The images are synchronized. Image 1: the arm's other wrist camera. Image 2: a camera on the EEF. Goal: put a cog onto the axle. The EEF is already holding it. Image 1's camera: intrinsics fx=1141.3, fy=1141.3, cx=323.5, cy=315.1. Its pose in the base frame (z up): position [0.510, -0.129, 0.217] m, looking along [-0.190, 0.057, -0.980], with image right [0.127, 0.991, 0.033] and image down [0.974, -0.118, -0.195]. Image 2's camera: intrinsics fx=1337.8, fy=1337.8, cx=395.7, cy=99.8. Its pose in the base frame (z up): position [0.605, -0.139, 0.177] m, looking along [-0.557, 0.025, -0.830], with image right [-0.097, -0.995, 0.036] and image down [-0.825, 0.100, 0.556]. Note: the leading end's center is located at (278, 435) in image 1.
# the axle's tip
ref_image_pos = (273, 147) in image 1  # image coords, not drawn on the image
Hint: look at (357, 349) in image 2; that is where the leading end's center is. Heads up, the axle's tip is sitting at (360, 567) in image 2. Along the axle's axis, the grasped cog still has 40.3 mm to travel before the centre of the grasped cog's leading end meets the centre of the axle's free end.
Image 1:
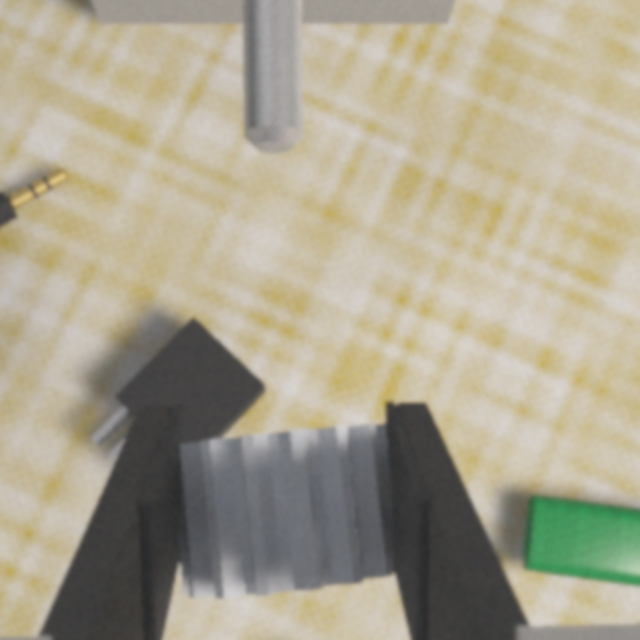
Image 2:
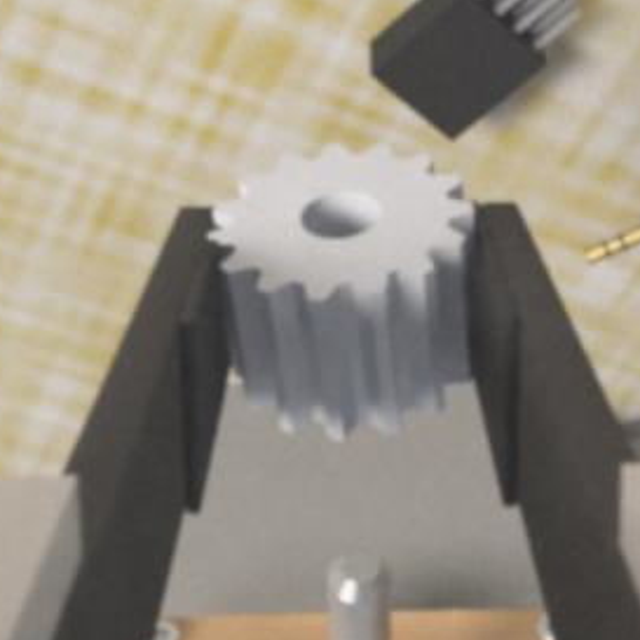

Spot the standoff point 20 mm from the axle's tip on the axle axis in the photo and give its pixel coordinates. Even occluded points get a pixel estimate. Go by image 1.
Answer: (275, 287)

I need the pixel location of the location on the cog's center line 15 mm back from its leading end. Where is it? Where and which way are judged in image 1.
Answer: (290, 550)

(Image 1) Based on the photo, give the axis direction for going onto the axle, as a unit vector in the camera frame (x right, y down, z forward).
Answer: [-0.02, -0.98, 0.19]

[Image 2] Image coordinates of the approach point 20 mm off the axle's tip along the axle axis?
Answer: (359, 464)

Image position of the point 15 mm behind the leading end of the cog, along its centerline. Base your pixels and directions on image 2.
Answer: (343, 244)

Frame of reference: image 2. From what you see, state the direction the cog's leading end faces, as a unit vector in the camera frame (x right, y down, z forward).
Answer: [0.08, 0.86, 0.51]

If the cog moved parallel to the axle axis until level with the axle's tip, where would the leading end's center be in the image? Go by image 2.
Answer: (358, 572)

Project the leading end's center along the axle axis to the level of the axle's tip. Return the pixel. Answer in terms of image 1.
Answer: (275, 145)

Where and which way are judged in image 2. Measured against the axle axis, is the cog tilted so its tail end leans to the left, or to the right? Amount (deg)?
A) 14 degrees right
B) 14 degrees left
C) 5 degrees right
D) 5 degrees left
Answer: D

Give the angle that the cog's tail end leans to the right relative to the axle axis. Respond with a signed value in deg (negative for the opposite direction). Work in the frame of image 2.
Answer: -5

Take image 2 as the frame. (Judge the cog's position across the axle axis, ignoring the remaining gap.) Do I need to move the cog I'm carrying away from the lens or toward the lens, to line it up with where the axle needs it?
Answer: I need to move it away from the lens.

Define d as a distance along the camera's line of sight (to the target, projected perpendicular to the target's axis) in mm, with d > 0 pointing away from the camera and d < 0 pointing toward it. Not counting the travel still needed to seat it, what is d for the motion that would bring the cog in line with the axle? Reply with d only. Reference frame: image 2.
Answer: 0.7

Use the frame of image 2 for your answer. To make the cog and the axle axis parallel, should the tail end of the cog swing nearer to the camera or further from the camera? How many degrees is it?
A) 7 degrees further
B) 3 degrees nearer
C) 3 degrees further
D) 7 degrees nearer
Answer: B

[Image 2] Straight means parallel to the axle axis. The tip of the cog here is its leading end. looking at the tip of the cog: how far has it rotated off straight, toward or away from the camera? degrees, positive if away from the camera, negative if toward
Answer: -3°
